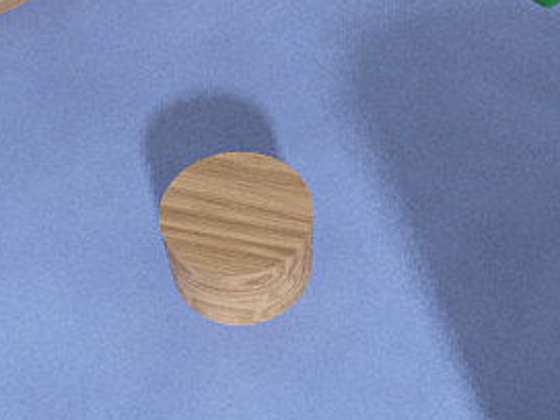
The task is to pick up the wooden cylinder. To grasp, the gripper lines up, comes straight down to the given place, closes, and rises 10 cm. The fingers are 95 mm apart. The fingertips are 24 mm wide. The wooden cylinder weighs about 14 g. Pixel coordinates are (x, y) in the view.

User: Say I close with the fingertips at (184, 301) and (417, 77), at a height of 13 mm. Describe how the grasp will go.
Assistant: It's held firmly, and lifts cleanly.
